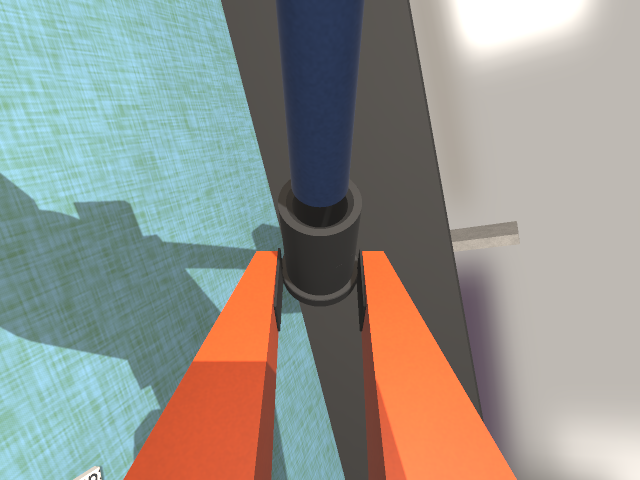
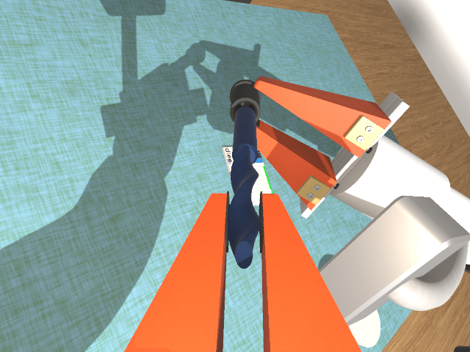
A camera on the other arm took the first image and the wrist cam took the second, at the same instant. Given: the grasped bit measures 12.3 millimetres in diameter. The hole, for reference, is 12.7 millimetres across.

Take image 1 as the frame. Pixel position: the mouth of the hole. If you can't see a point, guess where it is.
[319, 200]
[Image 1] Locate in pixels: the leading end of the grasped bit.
[320, 187]
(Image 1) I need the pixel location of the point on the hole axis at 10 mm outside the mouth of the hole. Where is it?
[319, 170]
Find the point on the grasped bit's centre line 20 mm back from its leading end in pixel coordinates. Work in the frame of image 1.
[320, 115]
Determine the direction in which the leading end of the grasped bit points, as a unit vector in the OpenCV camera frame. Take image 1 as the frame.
[0.00, 0.54, 0.84]
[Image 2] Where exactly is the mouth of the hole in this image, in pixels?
[245, 112]
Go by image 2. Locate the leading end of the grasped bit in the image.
[245, 115]
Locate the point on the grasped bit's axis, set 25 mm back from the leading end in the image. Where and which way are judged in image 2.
[245, 133]
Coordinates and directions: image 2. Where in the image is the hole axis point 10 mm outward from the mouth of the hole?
[245, 119]
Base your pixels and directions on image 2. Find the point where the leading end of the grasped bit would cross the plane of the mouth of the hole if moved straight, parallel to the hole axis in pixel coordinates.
[245, 112]
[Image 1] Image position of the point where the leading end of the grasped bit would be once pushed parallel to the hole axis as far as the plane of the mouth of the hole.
[320, 200]
